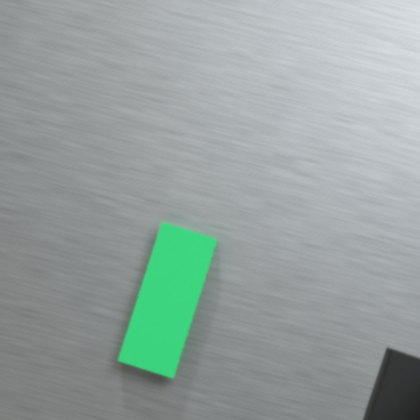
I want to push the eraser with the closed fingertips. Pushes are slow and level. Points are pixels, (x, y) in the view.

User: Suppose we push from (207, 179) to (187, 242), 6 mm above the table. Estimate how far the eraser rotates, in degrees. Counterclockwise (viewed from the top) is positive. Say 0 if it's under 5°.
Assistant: 0
